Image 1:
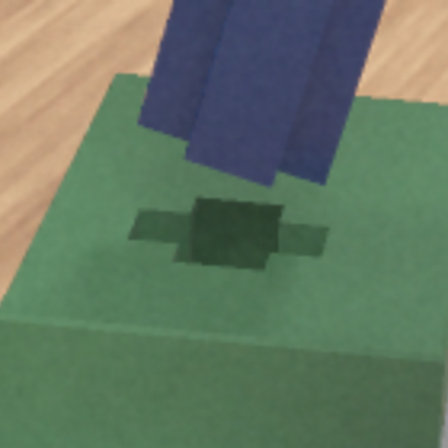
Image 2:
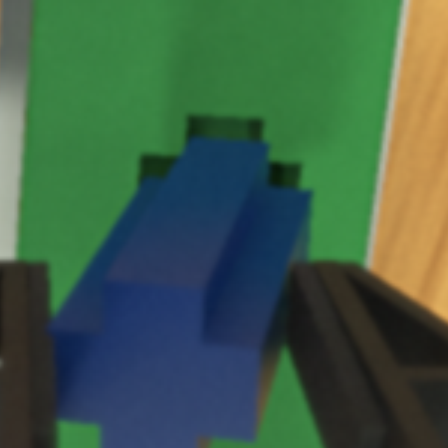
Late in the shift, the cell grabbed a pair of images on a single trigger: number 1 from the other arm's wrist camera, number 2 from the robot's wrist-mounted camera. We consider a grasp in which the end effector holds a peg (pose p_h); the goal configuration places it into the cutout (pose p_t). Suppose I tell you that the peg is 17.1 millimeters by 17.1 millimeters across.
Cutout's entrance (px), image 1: (229,232)
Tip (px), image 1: (233,140)
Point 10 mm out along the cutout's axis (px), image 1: (234,124)
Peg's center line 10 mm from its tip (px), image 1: (267,35)
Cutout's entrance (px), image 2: (217,194)
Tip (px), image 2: (226,220)
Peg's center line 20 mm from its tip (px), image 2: (196,285)
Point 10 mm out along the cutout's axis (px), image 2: (228,225)
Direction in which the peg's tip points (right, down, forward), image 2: [0.24, -0.33, 0.91]
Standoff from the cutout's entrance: 8.5 mm
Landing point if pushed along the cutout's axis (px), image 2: (217,194)
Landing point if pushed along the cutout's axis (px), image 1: (229,232)
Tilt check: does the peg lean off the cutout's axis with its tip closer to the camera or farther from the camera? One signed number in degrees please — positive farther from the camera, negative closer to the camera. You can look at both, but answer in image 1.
1.6
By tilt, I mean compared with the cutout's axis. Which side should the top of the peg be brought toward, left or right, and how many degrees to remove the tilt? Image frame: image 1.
Left, 14.3°
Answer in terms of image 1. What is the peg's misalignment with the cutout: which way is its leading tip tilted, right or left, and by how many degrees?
Left, 14.3 degrees
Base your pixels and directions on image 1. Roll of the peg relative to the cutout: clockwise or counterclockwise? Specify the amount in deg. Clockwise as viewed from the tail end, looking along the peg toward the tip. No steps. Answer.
3.4° counterclockwise
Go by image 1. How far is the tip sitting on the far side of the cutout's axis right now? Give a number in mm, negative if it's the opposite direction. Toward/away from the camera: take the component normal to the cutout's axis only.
0.0
